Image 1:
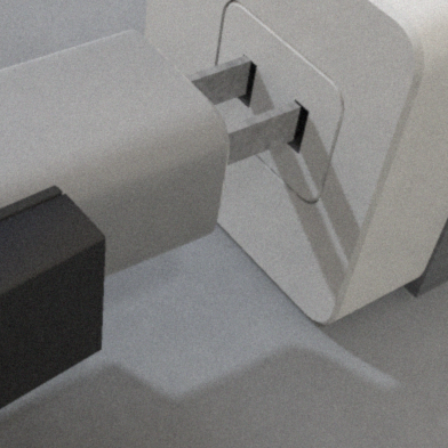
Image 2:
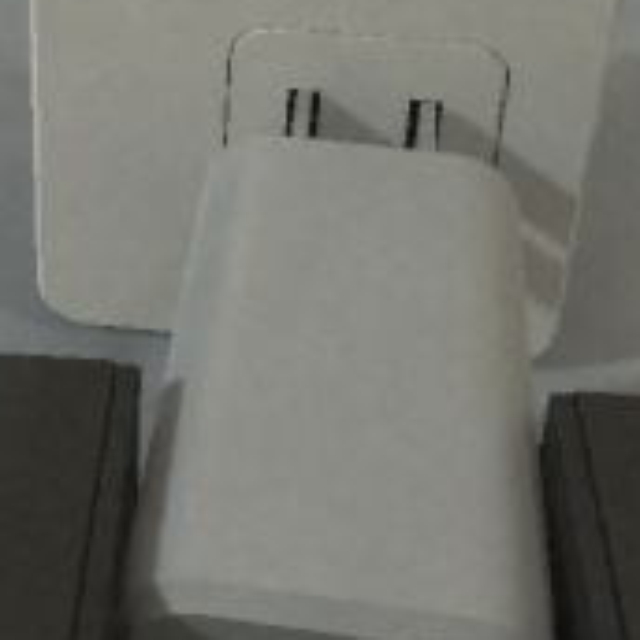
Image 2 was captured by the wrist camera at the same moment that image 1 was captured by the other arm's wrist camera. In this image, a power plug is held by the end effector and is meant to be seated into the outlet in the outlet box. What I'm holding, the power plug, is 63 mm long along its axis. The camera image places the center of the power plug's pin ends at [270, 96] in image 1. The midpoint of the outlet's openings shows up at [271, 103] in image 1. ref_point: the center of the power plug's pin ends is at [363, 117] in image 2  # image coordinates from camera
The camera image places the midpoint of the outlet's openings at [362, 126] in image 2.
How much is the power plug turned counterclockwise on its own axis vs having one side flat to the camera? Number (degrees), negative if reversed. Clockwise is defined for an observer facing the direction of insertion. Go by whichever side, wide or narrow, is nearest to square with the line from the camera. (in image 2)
-1
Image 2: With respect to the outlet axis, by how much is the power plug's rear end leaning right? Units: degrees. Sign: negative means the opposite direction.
-2
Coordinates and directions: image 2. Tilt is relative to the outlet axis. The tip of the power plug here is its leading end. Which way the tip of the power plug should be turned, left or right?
It should be turned to the left.
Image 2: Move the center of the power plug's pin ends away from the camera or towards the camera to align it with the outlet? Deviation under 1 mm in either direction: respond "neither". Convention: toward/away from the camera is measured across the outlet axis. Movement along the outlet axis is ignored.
away
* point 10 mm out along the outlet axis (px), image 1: [219, 124]
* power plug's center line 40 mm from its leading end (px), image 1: [40, 180]
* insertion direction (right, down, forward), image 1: [0.83, -0.41, 0.37]
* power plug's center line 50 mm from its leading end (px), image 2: [336, 548]
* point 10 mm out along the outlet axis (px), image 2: [361, 190]
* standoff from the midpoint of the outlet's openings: 0 mm
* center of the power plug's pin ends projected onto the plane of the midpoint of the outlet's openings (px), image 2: [363, 114]
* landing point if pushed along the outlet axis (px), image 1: [273, 96]
